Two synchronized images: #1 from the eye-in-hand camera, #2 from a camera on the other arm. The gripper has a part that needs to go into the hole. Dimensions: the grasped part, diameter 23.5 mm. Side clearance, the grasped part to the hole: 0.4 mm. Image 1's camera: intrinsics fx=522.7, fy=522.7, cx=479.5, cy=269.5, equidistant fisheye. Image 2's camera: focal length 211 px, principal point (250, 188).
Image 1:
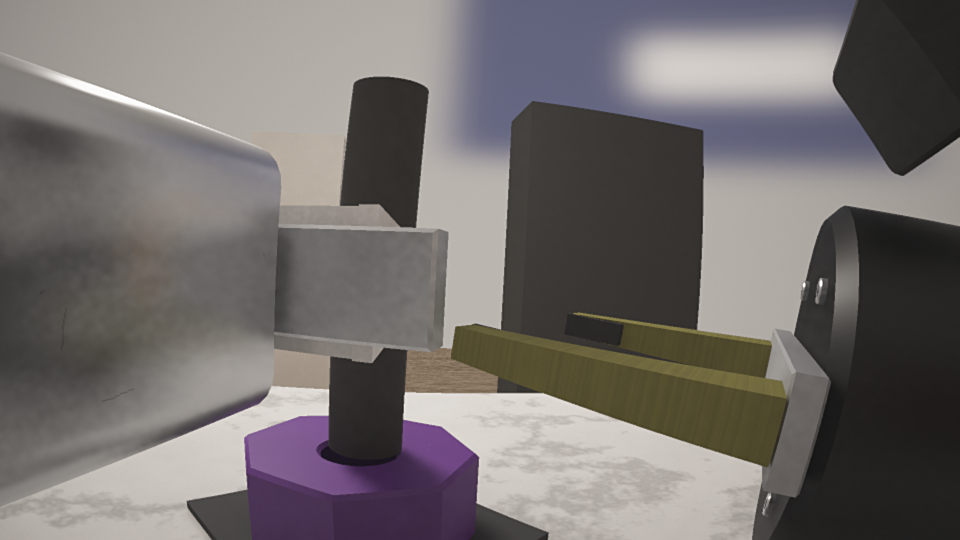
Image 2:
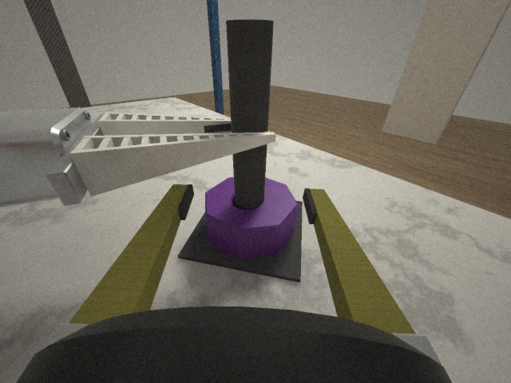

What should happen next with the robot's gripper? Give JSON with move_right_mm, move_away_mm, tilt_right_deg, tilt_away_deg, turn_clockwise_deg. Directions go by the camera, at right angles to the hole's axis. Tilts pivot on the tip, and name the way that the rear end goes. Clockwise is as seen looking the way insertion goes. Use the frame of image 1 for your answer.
{"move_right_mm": -2.1, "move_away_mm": -0.9, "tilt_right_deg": -1, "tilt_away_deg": 2, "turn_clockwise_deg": 0}
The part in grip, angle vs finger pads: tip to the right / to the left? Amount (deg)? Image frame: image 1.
2 degrees left
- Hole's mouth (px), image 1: (358, 450)
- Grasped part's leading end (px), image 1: (365, 445)
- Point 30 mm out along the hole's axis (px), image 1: (359, 358)
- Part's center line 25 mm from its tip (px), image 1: (367, 369)
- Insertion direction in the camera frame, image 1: [-0.05, 1.00, 0.01]
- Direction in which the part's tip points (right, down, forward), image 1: [-0.08, 1.00, 0.03]
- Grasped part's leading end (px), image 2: (249, 198)
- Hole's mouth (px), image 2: (246, 199)
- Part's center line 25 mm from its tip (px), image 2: (249, 171)
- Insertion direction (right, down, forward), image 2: [-0.01, 0.83, 0.55]
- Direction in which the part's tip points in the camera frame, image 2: [0.00, 0.81, 0.58]
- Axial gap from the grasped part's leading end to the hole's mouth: 2 mm
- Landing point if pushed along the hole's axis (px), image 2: (249, 200)
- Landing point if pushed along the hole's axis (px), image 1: (365, 449)
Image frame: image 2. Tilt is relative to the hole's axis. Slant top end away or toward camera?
away
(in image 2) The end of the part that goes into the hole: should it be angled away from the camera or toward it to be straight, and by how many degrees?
Toward the camera, 2°
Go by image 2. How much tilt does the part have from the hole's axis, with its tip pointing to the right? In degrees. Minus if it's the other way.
0
